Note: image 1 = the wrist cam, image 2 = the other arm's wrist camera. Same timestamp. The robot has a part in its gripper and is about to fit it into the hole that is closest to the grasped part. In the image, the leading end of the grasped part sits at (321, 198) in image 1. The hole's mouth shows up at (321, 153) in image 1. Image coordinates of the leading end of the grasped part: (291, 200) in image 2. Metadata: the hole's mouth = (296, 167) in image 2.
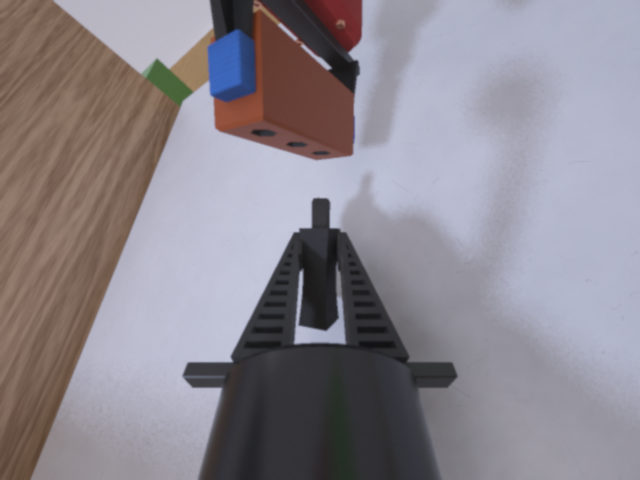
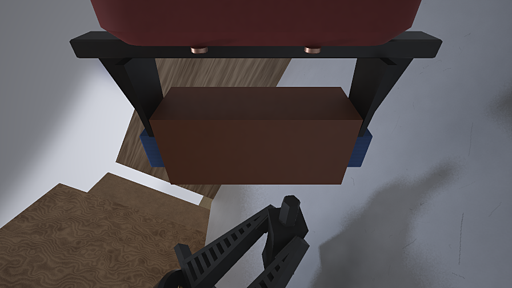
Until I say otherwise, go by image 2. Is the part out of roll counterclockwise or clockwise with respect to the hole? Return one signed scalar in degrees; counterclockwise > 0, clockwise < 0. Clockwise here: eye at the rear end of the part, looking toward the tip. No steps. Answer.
-9
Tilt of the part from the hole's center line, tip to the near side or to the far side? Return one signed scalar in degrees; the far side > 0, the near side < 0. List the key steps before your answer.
Tip at (291, 200)
50 mm back along its center line: (281, 244)
If it were straight, that would be at (285, 243)
The difference has a component of 1.9 px to the near side
At about 1.3 px/mm, that's 1.9 / 1.3 = 1.5 mm
Its rear end leans asin(1.5 / 50) = 2° that way, so its tip points to the far side
Answer: +2
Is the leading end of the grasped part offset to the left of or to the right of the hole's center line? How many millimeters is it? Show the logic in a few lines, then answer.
Tip at (291, 200), hole at (296, 167)
Gap along the axis ≈ 27.4 mm
Pushed straight in, it lands at (296, 167)
Its miss has a component of 0.1 px left
Scale that way ≈ 1.95 px/mm
Offset = 0.1 / 1.95 = 0.1 mm
Answer: 0.1 mm left
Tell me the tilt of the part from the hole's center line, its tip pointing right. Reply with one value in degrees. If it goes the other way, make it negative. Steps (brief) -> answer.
Tip at (291, 200)
50 mm back along its center line: (281, 244)
If it were straight, that would be at (285, 243)
The difference has a component of 3.3 px left
At about 1.4 px/mm, that's 3.3 / 1.4 = 2.4 mm
Its rear end leans asin(2.4 / 50) = 3° that way, so its tip points right
Answer: +3
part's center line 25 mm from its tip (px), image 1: (320, 238)
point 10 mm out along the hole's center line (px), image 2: (294, 180)
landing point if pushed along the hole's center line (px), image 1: (321, 153)
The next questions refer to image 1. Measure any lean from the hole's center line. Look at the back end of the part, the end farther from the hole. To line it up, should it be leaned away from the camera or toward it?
Away
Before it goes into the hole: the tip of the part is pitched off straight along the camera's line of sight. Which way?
Away from the lens
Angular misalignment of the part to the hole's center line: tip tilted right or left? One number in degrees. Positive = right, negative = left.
+1
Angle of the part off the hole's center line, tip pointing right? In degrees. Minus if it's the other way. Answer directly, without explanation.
+1
